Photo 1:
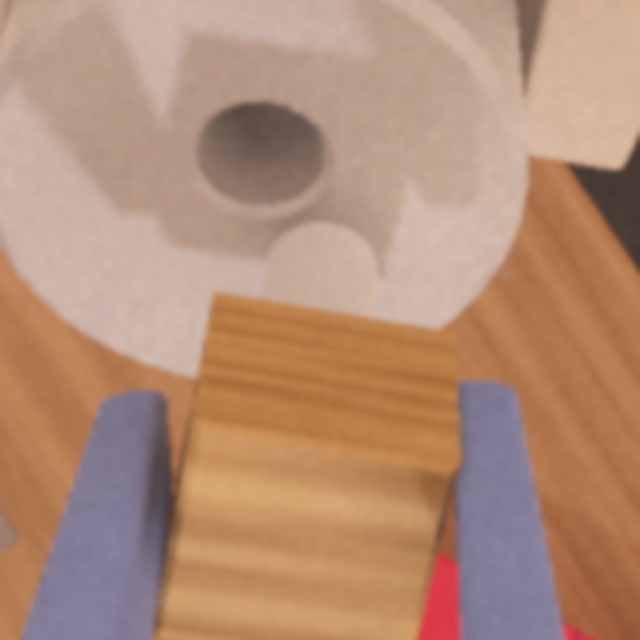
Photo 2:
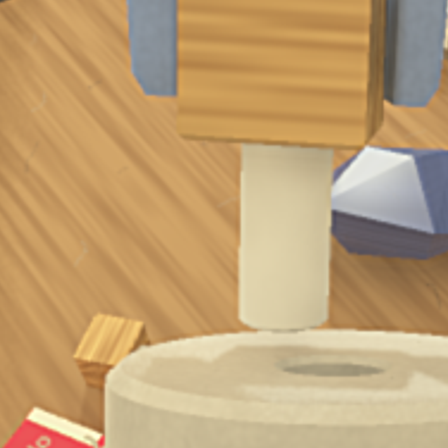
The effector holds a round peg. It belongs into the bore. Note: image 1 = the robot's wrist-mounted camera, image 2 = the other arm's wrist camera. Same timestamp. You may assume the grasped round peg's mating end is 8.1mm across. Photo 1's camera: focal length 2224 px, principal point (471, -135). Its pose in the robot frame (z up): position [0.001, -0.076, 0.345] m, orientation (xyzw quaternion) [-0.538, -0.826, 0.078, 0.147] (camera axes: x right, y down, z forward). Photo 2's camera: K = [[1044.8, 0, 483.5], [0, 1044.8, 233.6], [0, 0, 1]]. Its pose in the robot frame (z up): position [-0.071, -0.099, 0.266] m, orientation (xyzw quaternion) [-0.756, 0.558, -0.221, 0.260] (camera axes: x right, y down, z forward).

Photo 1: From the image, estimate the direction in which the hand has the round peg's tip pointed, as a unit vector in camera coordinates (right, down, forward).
[-0.03, -0.35, 0.94]
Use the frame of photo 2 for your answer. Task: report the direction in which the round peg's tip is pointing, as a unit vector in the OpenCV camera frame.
[-0.06, 0.98, 0.21]
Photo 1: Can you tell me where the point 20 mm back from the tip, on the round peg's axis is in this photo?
(310, 435)
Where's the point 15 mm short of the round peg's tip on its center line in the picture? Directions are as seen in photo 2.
(287, 160)
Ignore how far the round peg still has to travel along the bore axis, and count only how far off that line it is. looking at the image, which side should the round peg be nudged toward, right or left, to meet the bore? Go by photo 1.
left
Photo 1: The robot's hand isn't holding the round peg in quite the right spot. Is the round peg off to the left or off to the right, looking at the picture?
It's off to the right.
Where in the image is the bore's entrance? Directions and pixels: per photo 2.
(334, 365)
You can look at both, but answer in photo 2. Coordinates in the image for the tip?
(283, 320)
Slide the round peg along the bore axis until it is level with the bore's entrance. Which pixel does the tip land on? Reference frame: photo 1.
(322, 243)
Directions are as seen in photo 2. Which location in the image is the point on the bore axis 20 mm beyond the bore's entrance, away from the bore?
(341, 133)
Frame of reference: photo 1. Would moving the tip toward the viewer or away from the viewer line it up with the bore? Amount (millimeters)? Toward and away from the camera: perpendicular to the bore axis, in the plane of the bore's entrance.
7 mm toward
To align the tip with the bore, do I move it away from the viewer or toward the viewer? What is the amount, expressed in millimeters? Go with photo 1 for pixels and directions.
7 mm toward
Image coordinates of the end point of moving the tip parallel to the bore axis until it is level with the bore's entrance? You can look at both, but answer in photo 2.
(282, 350)
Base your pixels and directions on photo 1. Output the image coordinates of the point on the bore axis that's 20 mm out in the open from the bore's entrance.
(240, 355)
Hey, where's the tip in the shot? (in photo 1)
(321, 269)
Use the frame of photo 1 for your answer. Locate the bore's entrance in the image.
(260, 160)
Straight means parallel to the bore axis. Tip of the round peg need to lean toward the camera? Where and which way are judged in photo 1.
Yes
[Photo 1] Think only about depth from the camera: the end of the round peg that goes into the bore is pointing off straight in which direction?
Away from the camera
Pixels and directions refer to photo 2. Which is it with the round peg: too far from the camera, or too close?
Too far from the camera, 7 mm.
